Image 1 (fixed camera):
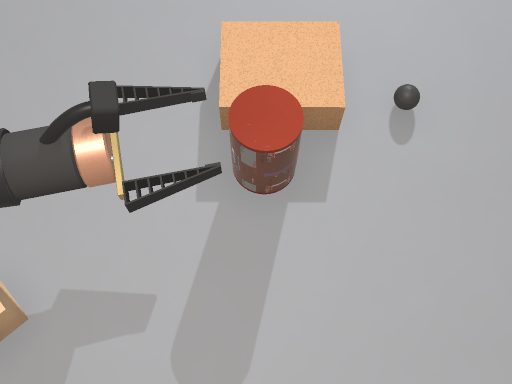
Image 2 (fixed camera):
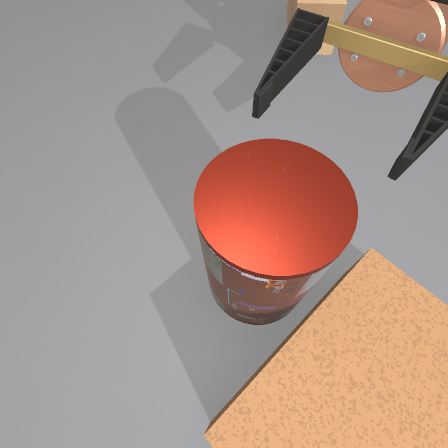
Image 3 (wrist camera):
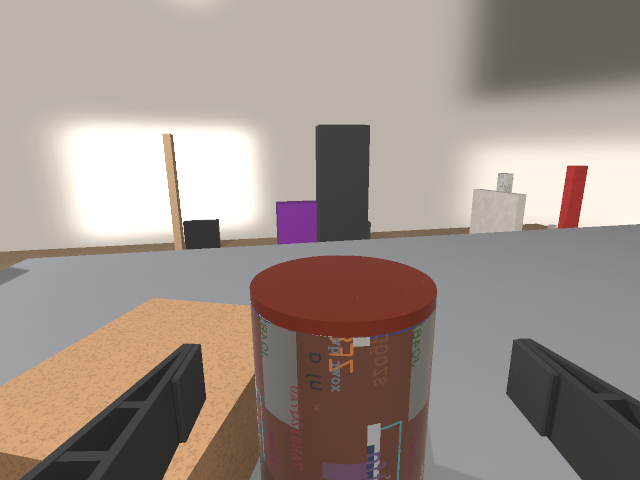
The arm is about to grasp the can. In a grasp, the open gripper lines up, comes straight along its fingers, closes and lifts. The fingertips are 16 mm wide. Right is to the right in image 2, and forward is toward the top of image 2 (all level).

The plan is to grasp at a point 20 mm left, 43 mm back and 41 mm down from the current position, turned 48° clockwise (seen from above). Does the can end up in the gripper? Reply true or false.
true
